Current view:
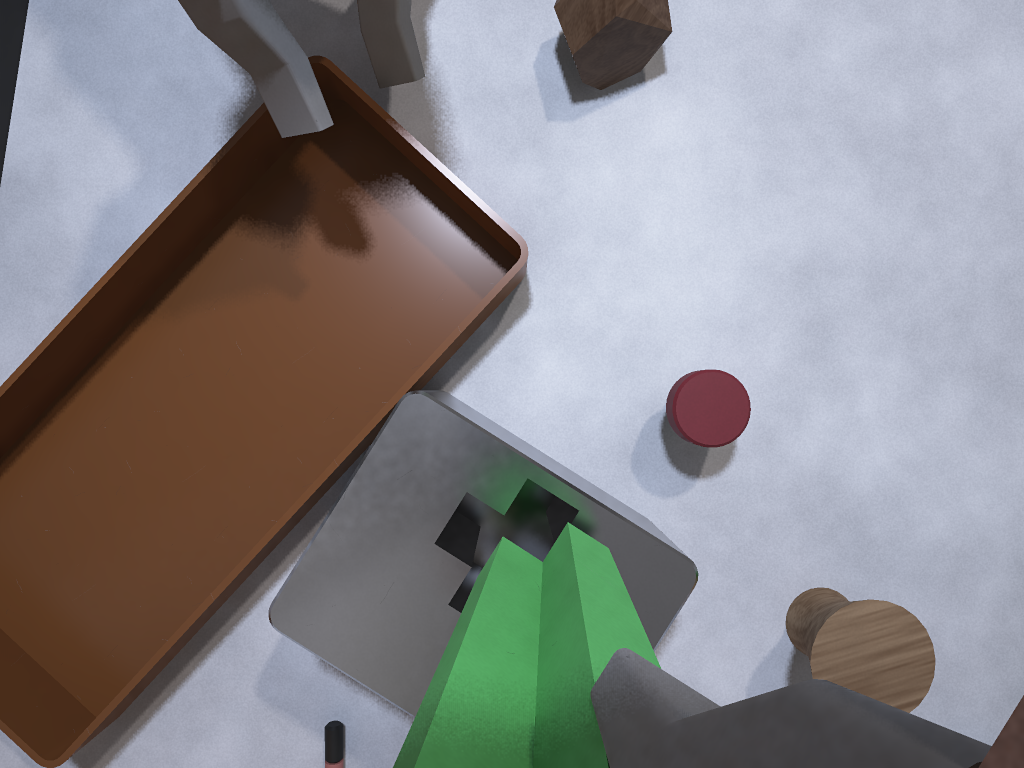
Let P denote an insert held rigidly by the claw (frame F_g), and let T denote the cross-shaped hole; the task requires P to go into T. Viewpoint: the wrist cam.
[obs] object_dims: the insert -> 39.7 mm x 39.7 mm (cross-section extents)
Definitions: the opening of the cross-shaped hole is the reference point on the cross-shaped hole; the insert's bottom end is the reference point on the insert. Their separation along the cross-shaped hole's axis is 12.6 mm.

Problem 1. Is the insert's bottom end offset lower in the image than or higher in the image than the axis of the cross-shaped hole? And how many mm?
lower, 7 mm

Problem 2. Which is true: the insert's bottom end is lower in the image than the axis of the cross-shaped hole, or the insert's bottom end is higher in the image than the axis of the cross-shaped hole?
lower

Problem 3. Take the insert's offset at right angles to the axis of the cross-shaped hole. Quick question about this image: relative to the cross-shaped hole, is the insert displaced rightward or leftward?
It's displaced rightward.

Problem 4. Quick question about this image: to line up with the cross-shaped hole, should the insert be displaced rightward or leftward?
It should be displaced leftward.

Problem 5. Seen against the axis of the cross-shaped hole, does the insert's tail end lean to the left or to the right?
left

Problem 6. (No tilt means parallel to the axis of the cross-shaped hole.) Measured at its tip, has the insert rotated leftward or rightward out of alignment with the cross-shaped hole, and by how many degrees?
Rightward, 3°

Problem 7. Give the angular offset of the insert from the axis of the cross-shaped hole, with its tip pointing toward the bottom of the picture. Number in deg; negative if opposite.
2

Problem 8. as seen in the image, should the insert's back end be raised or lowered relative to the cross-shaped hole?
it should be lowered.
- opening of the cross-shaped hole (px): (513, 557)
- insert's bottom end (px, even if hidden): (550, 594)
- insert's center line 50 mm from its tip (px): (550, 656)
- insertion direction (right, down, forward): [0.00, 0.01, 1.00]
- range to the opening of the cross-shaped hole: 21.4 cm
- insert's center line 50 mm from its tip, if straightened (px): (563, 665)
